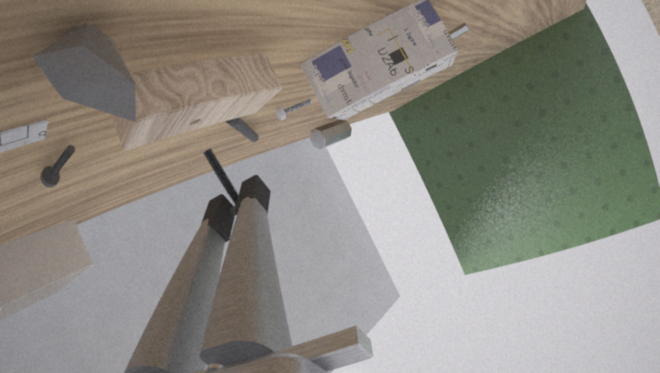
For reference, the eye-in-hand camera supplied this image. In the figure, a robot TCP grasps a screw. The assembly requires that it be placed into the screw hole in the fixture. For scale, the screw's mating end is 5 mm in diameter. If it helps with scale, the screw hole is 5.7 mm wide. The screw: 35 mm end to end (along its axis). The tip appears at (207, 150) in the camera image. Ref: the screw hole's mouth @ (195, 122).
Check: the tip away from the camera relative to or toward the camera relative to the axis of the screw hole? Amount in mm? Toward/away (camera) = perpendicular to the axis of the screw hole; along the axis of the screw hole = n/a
0.4 mm away
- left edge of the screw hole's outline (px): (190, 124)
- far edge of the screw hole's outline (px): (196, 123)
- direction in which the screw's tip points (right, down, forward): [-0.53, -0.84, -0.05]
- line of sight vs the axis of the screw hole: 72°
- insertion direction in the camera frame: [-0.45, -0.89, -0.03]
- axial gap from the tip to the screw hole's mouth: 15.9 mm
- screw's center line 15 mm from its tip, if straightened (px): (219, 177)
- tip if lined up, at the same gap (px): (207, 150)
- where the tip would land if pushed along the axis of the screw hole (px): (194, 123)
